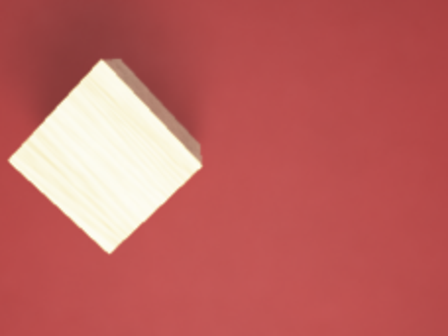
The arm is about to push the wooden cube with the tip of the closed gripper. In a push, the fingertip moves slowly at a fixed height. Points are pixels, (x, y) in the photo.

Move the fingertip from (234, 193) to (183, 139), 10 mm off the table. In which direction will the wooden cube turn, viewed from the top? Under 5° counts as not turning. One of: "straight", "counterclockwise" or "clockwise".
counterclockwise
